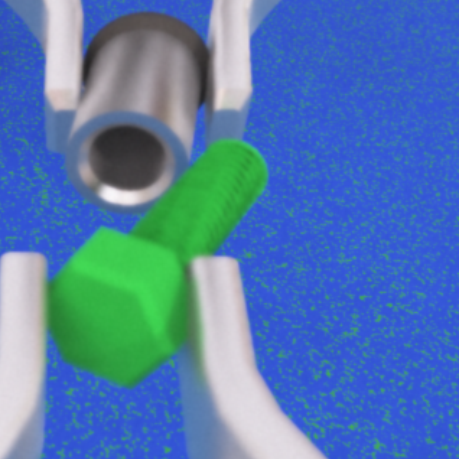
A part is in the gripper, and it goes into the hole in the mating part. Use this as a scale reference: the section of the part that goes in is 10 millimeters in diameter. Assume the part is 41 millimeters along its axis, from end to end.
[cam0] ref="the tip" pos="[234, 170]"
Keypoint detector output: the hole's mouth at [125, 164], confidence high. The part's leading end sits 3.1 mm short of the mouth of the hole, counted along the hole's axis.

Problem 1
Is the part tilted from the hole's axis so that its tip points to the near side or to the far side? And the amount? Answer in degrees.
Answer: far side, 3.7°
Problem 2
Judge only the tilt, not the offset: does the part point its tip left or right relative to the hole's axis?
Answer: right
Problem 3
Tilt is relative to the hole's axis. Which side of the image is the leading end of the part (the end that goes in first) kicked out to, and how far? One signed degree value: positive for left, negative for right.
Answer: -19.2°
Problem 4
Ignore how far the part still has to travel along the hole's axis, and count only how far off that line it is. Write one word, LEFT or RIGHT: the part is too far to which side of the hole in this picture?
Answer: RIGHT
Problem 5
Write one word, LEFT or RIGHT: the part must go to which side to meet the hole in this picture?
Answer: LEFT
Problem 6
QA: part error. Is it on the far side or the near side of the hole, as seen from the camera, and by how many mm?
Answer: Near side, 3.5 mm
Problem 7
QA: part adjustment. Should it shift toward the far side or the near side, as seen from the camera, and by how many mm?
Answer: Far side, 3.5 mm
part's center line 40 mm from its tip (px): [101, 326]
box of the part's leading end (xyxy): [201, 138, 268, 201]
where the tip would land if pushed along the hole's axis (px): [236, 157]
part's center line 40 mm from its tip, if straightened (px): [214, 374]
